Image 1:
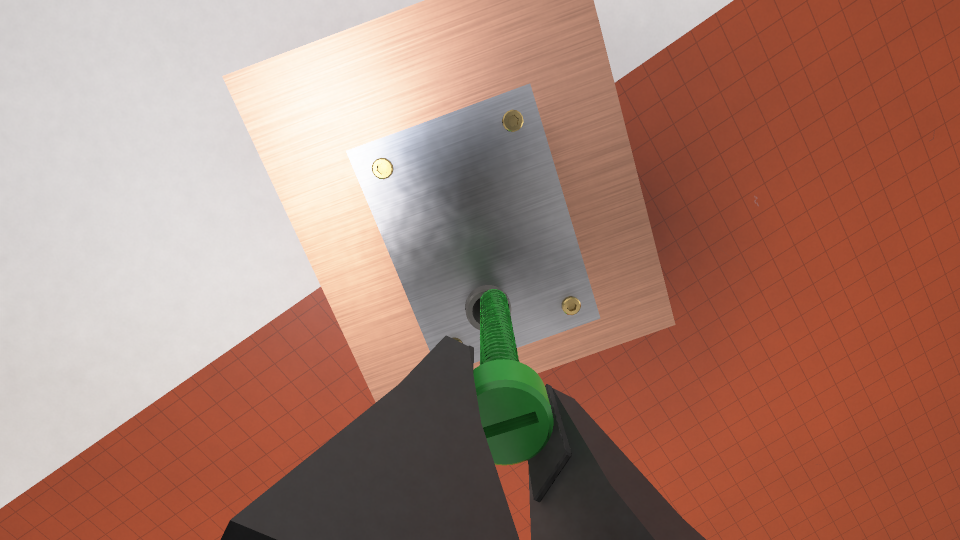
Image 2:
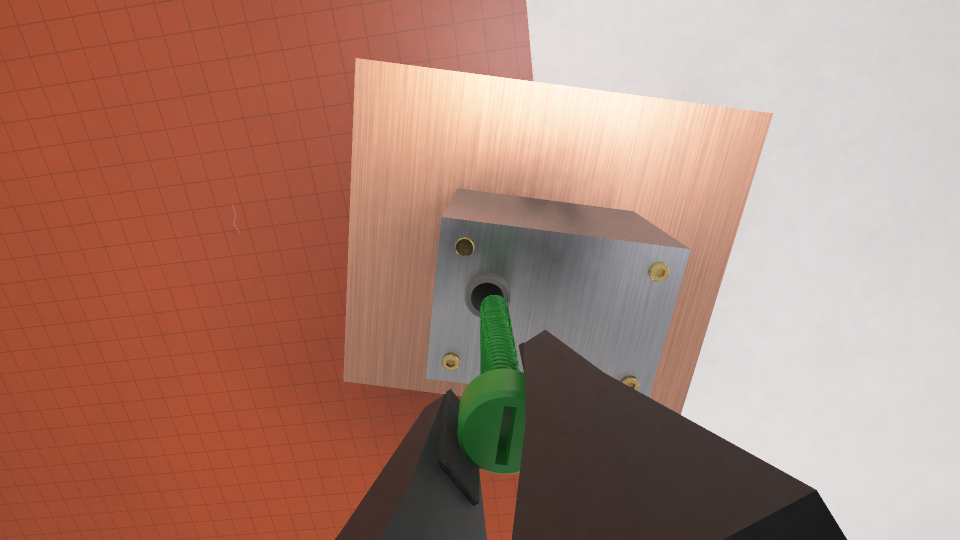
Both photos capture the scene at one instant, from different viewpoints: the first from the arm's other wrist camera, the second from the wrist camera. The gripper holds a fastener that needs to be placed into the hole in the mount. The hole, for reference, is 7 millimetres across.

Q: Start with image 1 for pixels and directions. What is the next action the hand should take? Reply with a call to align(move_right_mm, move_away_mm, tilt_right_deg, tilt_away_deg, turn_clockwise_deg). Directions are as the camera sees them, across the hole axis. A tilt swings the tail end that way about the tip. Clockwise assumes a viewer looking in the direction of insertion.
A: align(-1.6, 1.8, 4, 1, 0)
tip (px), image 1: (493, 301)
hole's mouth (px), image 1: (488, 310)
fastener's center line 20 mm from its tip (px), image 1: (497, 339)
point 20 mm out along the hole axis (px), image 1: (498, 350)
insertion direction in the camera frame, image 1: [-0.07, -0.26, 0.96]
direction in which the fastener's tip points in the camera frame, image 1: [0.00, -0.25, 0.97]
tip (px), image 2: (494, 307)
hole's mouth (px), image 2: (487, 298)
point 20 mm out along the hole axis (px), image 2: (485, 341)
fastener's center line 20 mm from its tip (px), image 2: (497, 346)
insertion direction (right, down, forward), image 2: [0.03, -0.31, 0.95]
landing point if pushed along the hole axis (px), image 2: (494, 306)
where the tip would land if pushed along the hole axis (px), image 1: (493, 301)

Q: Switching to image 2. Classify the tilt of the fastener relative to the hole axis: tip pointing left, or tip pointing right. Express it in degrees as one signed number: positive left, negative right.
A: 2

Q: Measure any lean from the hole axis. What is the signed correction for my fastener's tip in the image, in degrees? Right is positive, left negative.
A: 2°

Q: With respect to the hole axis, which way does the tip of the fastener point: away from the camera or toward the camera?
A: away

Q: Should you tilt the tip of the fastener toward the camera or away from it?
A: toward
